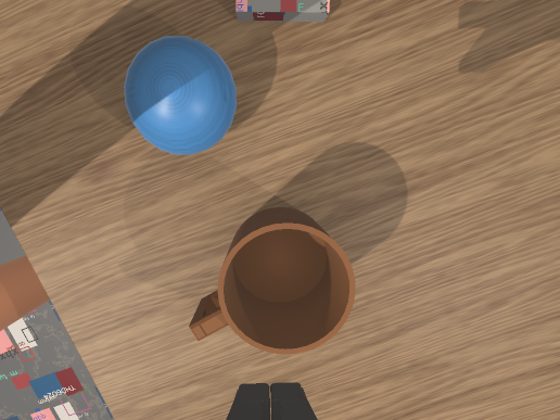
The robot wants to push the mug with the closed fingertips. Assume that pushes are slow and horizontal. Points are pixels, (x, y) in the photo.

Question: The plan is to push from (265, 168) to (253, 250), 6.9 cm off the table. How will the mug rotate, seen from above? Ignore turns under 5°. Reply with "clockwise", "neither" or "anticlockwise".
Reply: anticlockwise

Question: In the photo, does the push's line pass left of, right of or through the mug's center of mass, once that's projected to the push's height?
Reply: Left of it

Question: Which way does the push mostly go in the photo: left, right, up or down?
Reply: down
